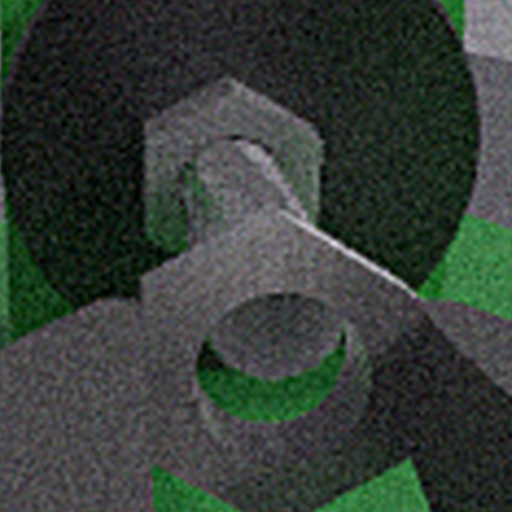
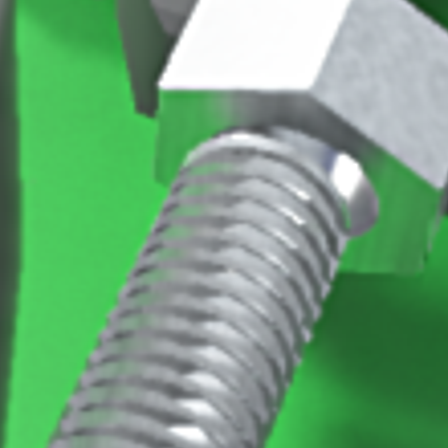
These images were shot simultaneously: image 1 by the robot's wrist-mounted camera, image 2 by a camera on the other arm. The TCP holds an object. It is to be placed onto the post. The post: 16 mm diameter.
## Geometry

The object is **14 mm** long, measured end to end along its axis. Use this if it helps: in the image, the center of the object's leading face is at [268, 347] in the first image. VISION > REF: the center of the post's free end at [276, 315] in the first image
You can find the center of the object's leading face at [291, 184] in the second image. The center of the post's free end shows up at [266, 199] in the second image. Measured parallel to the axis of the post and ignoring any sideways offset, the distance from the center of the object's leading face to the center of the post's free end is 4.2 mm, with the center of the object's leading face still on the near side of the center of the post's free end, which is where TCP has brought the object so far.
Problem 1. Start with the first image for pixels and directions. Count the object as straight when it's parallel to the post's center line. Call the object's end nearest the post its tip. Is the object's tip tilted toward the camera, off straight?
No.
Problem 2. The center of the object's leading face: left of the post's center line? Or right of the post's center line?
Left
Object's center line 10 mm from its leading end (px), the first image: [278, 370]
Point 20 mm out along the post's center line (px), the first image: [303, 398]
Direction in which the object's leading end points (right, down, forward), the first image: [0.02, -0.22, 0.98]
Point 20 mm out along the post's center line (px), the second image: [331, 48]
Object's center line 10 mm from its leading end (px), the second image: [329, 96]
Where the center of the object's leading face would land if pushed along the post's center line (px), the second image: [276, 217]
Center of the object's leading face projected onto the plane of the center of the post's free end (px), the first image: [263, 331]
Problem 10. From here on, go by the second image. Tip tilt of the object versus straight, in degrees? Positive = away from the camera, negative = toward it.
+11°
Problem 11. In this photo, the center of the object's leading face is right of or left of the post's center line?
Right
